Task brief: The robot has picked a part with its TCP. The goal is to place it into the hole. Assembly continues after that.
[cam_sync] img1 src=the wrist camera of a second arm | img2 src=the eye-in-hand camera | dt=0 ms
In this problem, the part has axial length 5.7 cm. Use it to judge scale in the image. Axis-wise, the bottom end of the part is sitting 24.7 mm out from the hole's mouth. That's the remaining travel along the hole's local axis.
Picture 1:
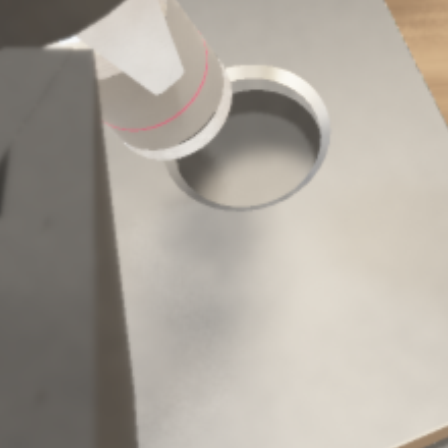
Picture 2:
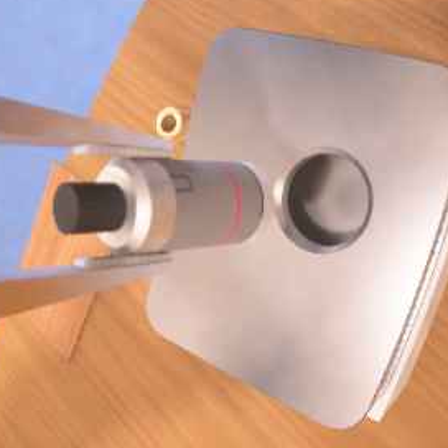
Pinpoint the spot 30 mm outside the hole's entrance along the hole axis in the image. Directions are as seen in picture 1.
[224, 49]
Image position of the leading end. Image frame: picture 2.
[248, 202]
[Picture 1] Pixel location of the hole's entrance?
[246, 135]
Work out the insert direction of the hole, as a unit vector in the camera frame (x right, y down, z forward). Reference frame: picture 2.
[0.64, -0.02, 0.77]
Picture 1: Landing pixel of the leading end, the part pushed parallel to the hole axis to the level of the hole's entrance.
[197, 173]
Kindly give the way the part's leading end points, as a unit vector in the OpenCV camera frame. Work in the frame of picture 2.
[0.78, -0.04, 0.62]
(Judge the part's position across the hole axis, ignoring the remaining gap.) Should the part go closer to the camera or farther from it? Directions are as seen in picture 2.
Closer
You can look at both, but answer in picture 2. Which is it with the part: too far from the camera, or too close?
Too far from the camera, 12.0 mm.
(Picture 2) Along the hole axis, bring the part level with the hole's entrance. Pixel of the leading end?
[286, 201]
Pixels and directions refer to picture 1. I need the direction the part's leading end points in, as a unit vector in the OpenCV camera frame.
[0.18, 0.44, 0.88]
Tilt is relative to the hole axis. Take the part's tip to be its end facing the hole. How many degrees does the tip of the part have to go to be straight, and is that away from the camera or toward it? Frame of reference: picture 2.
12°, away from the camera
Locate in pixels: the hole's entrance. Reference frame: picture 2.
[321, 199]
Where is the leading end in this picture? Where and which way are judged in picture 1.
[175, 105]
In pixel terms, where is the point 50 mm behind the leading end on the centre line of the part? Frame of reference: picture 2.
[93, 207]
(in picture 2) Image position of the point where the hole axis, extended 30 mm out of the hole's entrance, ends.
[279, 199]
